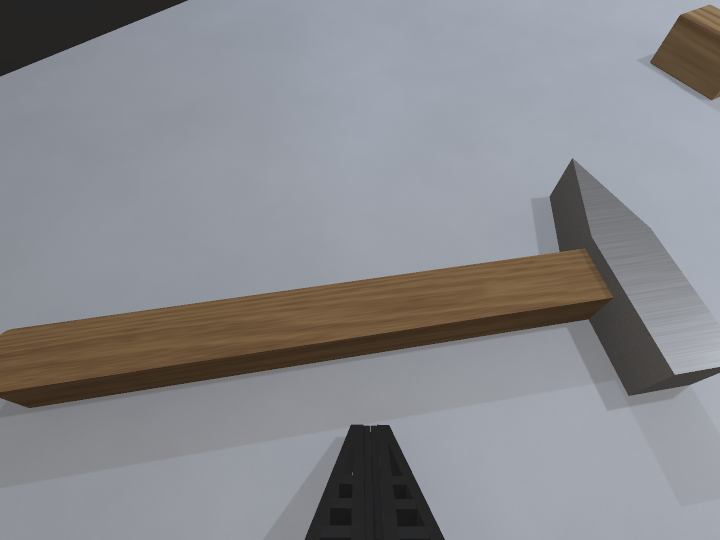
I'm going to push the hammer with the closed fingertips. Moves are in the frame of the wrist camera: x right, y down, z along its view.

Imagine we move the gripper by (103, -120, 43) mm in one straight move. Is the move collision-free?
No
